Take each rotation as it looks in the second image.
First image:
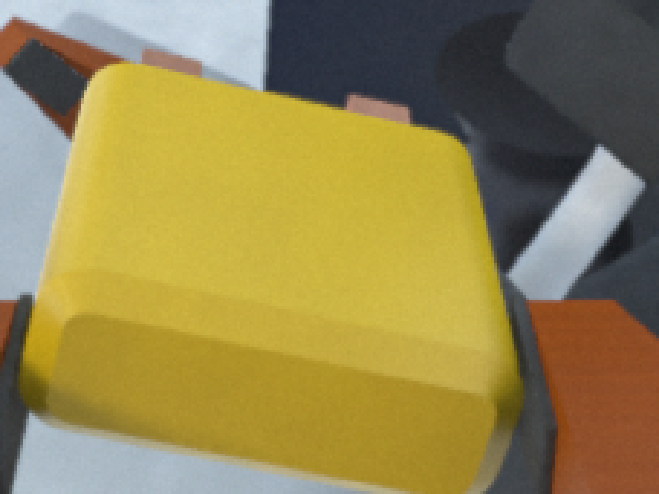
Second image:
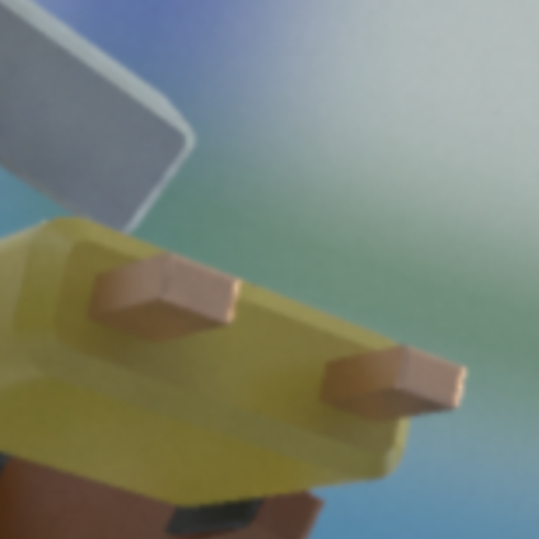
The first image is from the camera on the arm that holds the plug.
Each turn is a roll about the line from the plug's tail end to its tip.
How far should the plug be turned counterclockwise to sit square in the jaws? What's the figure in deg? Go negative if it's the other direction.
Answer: -14
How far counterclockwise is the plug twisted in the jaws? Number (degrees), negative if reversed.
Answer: 14
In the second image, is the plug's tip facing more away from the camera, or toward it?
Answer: toward
